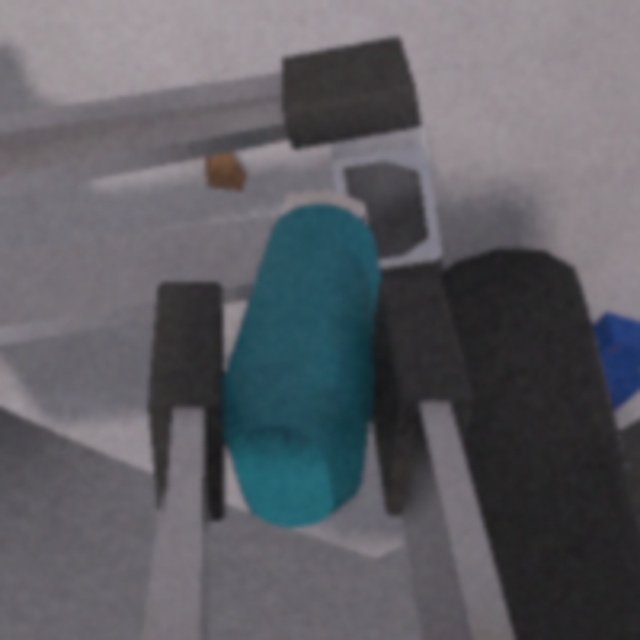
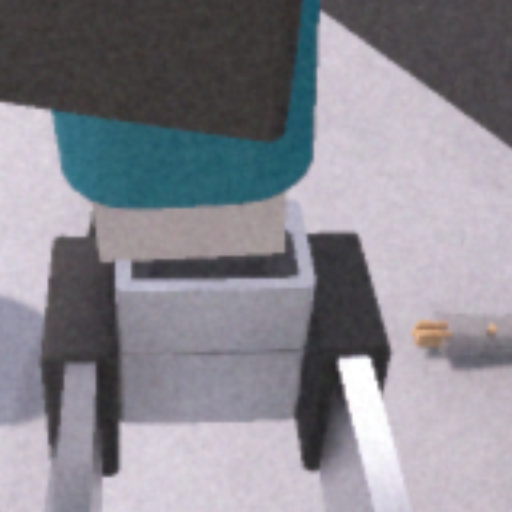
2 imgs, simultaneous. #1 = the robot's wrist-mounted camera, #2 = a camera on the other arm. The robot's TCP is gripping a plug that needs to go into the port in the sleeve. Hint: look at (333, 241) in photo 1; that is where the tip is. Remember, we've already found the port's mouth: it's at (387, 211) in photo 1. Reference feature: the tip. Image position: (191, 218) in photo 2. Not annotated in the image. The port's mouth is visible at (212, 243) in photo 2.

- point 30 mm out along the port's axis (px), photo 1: (399, 331)
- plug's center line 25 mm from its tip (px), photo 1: (312, 342)

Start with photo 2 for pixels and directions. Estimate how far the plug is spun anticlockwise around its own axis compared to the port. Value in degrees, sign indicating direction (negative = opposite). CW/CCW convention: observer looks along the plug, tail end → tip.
-1

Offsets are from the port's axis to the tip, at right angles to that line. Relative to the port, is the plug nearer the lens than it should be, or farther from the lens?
Nearer

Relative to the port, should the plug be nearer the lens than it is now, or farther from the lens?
Farther
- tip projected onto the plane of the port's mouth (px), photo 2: (188, 295)
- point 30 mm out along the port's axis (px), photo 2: (223, 8)

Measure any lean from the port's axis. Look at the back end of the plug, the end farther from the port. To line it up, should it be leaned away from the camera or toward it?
Away

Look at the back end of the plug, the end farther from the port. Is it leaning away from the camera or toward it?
Toward it

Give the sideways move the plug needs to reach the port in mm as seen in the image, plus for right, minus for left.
+2.4 mm
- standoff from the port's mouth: 10.8 mm
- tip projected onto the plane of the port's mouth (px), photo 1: (333, 203)
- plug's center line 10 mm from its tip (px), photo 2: (186, 144)

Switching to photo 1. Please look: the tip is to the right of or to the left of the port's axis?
left
